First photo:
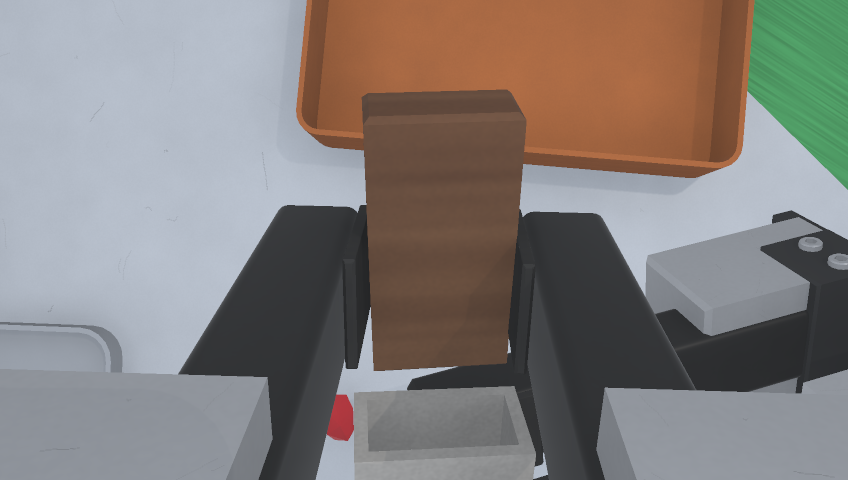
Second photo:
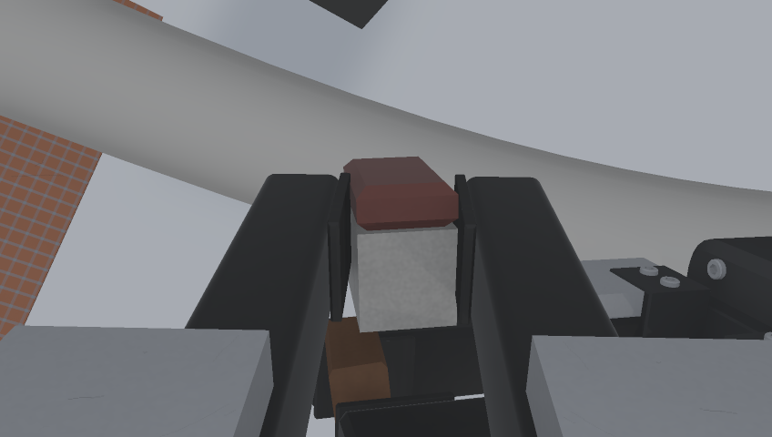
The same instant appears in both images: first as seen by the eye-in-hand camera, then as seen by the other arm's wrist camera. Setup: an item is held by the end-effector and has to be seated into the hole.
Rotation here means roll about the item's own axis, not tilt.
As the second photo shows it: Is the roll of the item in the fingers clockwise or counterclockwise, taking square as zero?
Clockwise
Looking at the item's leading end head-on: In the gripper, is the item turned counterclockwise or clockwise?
Clockwise
